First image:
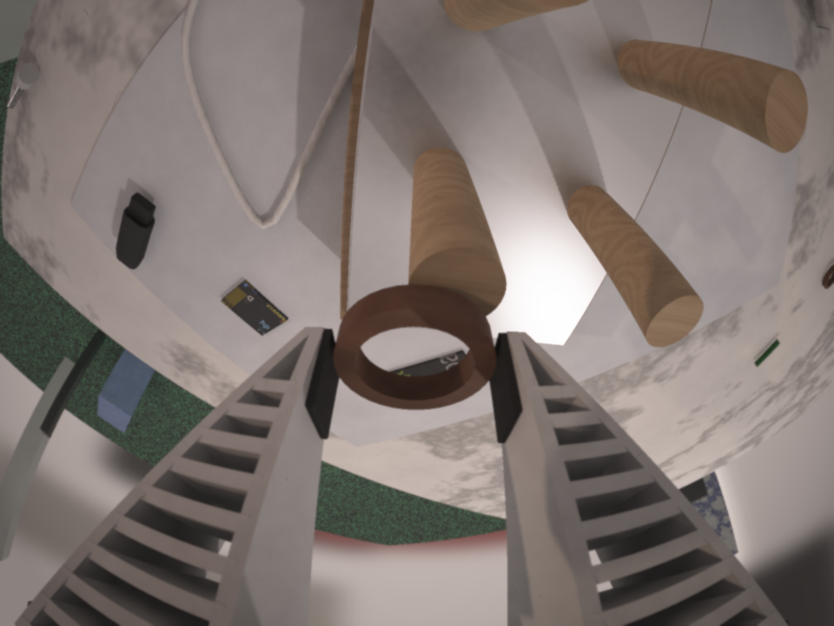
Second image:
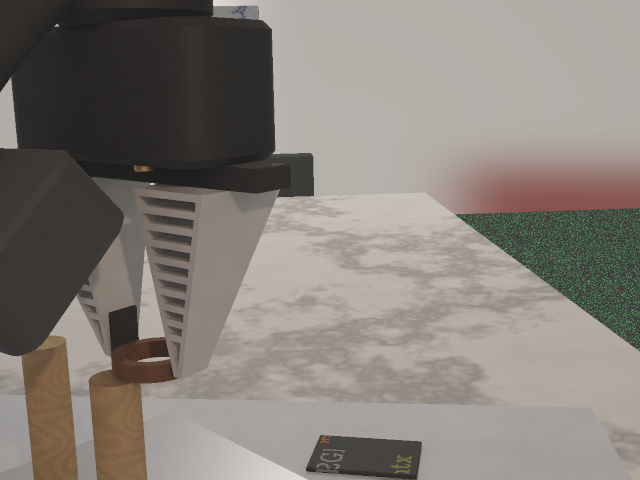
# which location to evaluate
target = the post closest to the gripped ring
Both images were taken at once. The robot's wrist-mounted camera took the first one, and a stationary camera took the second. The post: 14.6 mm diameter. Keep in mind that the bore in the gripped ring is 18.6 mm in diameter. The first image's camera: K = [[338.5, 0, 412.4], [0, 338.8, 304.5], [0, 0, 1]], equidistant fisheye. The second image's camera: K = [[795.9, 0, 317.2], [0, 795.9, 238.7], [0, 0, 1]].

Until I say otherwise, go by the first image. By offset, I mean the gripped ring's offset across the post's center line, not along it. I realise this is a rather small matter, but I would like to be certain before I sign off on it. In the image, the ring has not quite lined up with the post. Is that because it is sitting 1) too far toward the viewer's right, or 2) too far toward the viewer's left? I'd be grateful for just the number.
2
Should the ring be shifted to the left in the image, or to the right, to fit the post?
It should be shifted to the right.
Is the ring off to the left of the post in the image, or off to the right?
It's off to the left.
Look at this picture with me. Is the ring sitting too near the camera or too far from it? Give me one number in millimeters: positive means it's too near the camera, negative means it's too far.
-10 mm
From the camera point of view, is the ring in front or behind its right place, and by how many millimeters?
Behind, 10 mm
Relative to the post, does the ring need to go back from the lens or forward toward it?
Forward toward the lens, 10 mm.
